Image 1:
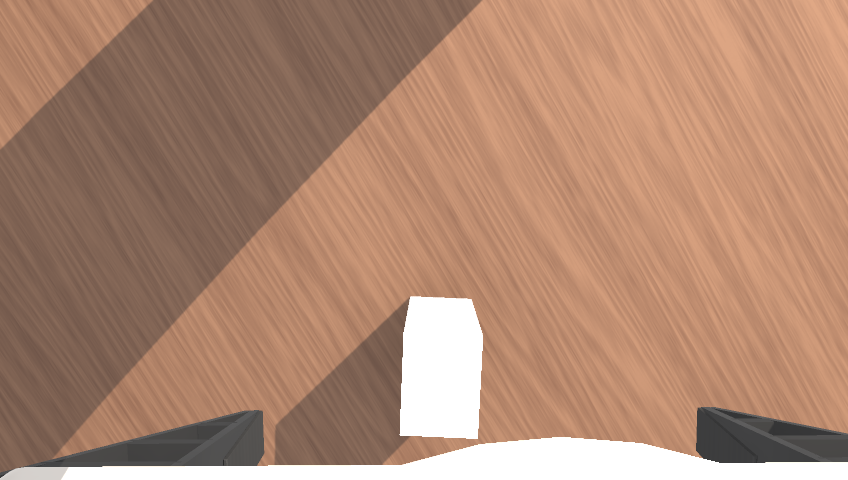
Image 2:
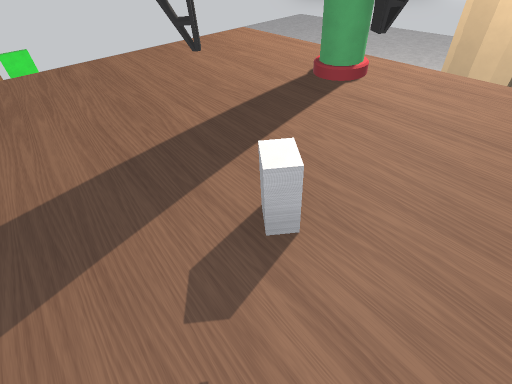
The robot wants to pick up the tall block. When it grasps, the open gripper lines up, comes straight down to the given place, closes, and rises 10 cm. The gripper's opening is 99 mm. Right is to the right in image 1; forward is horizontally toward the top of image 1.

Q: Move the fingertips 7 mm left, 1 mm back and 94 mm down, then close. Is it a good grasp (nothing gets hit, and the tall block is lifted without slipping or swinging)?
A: Yes.
